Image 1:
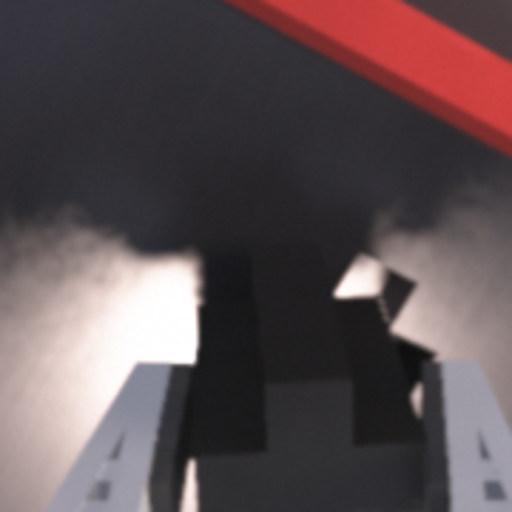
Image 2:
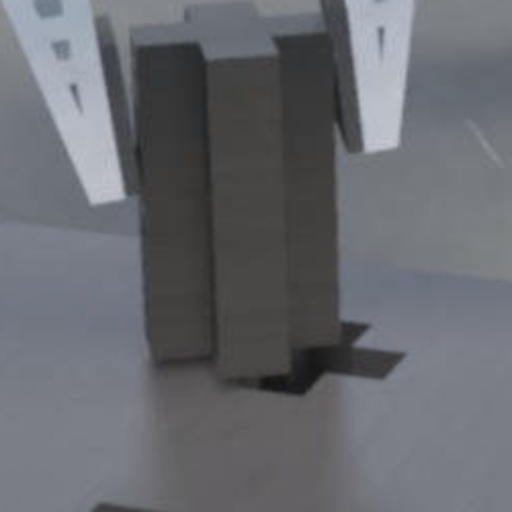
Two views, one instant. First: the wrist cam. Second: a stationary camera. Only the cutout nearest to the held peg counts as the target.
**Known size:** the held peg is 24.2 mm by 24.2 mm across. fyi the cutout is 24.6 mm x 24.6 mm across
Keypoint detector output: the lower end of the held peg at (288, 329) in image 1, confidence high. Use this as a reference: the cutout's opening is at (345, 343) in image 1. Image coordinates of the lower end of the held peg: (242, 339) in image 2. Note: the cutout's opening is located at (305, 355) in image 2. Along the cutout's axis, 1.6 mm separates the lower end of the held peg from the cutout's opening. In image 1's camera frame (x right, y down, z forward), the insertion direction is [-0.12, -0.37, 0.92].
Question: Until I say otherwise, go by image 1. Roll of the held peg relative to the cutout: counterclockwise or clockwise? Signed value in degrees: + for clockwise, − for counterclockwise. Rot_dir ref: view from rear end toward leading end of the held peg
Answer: -30.5
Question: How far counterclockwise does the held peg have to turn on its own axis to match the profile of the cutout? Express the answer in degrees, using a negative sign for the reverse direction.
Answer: -30.5
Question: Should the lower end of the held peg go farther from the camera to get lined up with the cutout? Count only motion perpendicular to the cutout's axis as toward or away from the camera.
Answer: yes
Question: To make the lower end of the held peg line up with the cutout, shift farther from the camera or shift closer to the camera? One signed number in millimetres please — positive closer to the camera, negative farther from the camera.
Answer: -4
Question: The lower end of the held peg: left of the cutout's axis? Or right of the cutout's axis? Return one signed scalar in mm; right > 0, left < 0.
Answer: -7
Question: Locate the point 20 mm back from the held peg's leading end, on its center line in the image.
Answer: (298, 395)
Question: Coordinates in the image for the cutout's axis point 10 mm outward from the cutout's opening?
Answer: (352, 375)
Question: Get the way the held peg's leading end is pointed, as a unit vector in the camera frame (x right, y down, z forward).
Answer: [-0.12, -0.37, 0.92]
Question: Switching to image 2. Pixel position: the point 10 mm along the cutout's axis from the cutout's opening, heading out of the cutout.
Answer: (303, 282)
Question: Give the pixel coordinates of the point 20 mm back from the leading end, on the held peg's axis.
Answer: (236, 192)
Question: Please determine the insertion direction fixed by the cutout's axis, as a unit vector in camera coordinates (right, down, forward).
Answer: [0.02, 0.95, 0.32]
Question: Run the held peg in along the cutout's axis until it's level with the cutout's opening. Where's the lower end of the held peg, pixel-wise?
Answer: (242, 350)
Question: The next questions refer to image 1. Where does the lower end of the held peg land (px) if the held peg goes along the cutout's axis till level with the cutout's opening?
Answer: (287, 324)
